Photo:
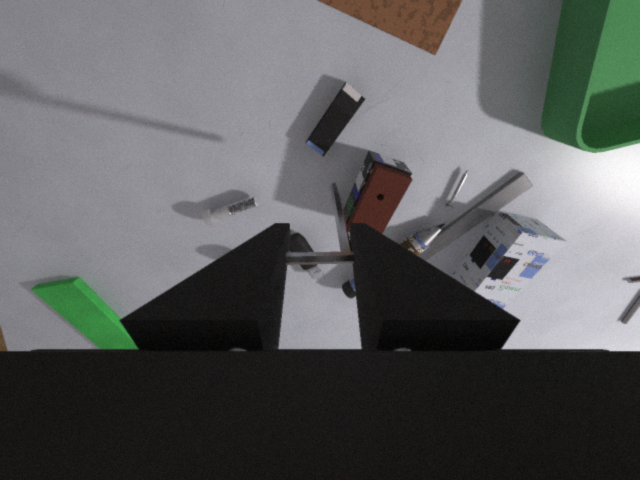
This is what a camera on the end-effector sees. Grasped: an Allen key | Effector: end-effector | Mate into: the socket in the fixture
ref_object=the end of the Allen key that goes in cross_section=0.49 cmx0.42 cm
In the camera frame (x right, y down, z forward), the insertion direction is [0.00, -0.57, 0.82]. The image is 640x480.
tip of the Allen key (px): (333, 185)
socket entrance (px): (380, 197)
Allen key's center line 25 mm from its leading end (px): (337, 204)
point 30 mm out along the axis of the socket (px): (390, 220)
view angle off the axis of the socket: 28°
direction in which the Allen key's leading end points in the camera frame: [-0.04, -0.58, 0.82]
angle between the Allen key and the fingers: 2°
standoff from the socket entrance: 10 mm
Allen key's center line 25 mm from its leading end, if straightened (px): (335, 204)
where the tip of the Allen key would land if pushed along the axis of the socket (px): (333, 179)
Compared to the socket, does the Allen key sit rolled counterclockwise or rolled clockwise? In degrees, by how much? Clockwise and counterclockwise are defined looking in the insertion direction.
Unclear from this view: probably between 1° counterclockwise and 37° counterclockwise. I'd look again from closer, or from another side.
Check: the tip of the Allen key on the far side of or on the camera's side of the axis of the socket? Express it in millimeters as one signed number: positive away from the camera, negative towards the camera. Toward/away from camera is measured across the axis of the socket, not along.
-22
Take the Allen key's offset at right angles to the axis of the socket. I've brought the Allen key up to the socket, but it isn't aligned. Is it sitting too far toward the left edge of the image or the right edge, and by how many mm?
The left edge, 26 mm
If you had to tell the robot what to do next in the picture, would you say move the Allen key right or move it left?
I'd say move it right.
